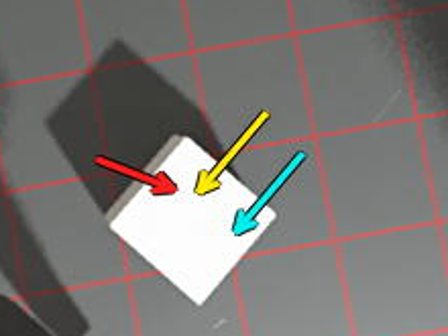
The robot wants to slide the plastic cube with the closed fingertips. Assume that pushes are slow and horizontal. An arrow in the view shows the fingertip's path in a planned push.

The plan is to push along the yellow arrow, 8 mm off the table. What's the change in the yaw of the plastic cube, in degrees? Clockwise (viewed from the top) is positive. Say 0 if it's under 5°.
0
